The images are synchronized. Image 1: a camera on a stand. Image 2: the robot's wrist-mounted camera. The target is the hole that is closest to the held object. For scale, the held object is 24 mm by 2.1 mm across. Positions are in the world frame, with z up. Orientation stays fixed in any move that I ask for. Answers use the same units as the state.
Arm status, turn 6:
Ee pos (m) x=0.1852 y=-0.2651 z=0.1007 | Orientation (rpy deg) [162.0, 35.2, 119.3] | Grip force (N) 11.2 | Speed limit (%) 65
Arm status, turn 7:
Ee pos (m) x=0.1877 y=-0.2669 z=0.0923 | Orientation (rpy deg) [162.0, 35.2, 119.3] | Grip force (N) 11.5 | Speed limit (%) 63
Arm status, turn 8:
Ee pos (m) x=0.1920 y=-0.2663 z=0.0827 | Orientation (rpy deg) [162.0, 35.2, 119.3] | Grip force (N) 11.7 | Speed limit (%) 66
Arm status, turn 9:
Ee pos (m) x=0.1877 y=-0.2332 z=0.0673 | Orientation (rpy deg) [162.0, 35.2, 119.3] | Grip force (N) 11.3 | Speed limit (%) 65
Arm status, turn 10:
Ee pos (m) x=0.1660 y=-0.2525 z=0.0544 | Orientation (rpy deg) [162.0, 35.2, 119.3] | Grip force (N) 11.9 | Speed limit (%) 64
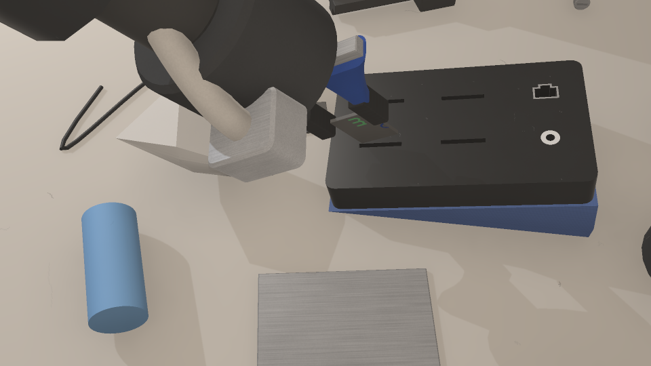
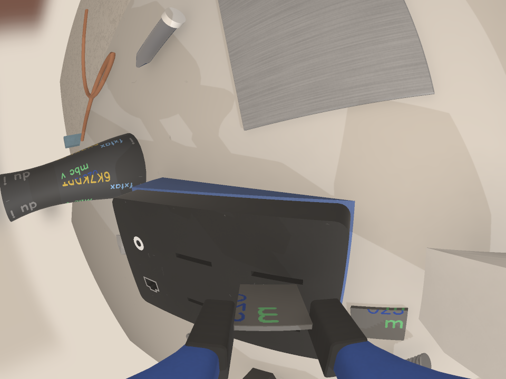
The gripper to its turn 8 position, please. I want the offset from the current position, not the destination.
x=0.0260 y=-0.0138 z=0.0283
